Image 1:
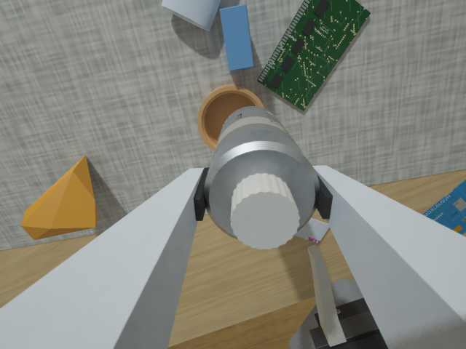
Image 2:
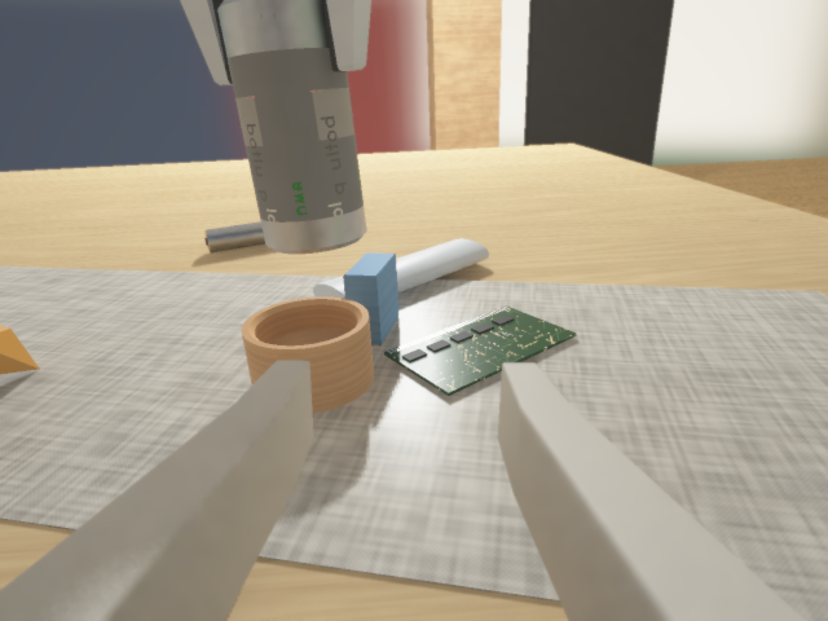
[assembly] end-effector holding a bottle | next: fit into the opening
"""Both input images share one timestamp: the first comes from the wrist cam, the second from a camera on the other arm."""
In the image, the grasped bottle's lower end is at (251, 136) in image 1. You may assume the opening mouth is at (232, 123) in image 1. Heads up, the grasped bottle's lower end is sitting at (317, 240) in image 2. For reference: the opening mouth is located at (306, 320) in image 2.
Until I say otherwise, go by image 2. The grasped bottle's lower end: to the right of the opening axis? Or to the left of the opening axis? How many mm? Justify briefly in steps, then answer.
Leading end at (317, 240), opening at (306, 320)
Gap along the axis ≈ 34.4 mm
Pushed straight in, it lands at (327, 325)
Its miss has a component of 20.4 px to the right
Scale that way ≈ 2.53 px/mm
Offset = 20.4 / 2.53 = 8.1 mm
Answer: 8.1 mm right

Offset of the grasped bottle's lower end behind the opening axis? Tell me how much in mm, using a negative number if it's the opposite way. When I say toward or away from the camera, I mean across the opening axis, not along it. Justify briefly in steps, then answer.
Leading end at (317, 240), opening at (306, 320)
Gap along the axis ≈ 34.4 mm
Pushed straight in, it lands at (327, 325)
Its miss has a component of 7.7 px toward the viewer
Scale that way ≈ 1.0 px/mm
Offset = 7.7 / 1.0 = 7.7 mm
Answer: -7.7

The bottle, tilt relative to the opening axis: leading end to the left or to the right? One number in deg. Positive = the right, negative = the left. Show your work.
Leading end at (317, 240)
50 mm back along its center line: (293, 95)
If it were straight, that would be at (300, 94)
The difference has a component of 6.6 px to the left
At about 3.06 px/mm, that's 6.6 / 3.06 = 2.2 mm
Its tail end leans asin(2.2 / 50) = 3° that way, so its leading end points to the right
Answer: +3
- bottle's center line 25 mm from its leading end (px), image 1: (253, 149)
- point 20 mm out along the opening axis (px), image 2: (300, 273)
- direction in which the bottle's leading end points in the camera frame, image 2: [0.09, 0.92, 0.38]
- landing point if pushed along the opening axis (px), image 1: (247, 125)
